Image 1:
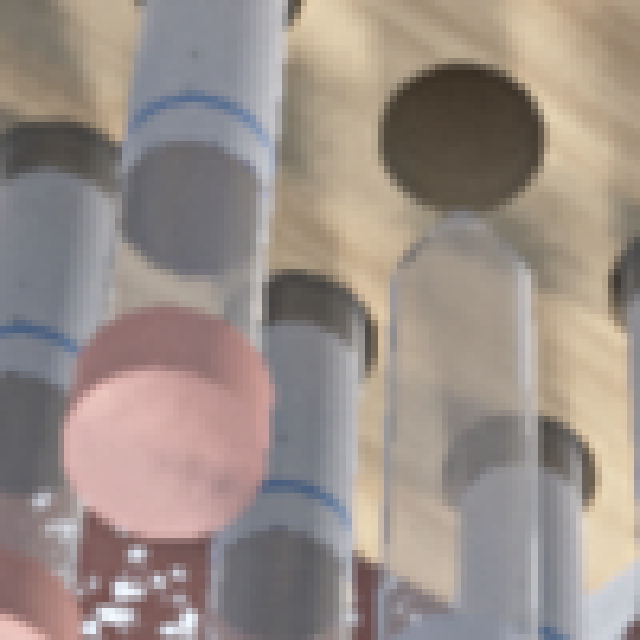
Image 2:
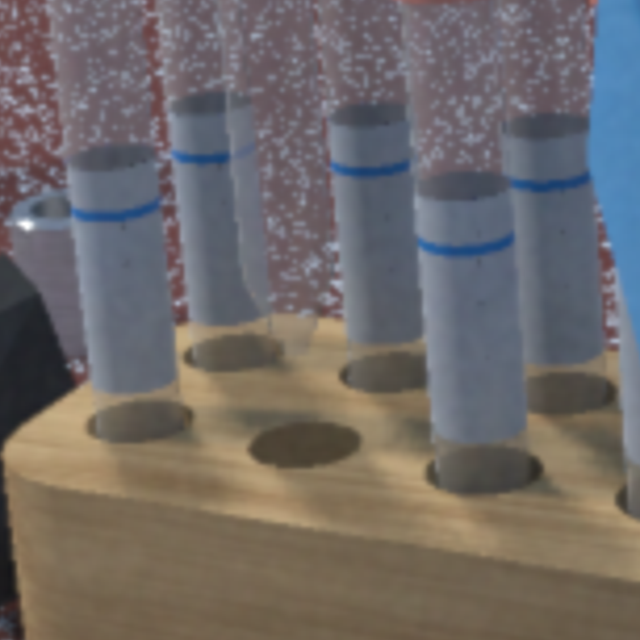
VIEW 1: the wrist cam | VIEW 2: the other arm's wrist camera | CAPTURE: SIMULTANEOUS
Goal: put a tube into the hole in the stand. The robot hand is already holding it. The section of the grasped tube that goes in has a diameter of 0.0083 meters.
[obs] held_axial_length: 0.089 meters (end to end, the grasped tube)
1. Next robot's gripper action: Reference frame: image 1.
It's lined up and straight, so push it straight in.
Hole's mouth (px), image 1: [462, 139]
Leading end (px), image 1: [461, 225]
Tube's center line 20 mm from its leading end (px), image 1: [460, 413]
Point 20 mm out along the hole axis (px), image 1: [461, 316]
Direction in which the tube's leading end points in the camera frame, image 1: [0.00, -0.70, 0.72]
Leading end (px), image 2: [295, 352]
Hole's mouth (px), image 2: [304, 444]
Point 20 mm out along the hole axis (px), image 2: [285, 239]
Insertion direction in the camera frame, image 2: [0.09, 0.96, 0.25]
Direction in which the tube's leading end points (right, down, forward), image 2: [0.09, 0.96, 0.26]
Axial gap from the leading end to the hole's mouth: 8.8 mm
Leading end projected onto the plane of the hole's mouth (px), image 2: [303, 441]
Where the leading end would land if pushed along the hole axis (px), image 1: [461, 150]

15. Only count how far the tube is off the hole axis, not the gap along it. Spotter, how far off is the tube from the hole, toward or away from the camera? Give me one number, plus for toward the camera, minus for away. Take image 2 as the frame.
-0.8 mm

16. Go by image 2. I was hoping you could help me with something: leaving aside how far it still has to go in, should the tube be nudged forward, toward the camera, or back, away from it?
forward

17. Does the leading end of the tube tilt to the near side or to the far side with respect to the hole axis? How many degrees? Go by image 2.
0 degrees
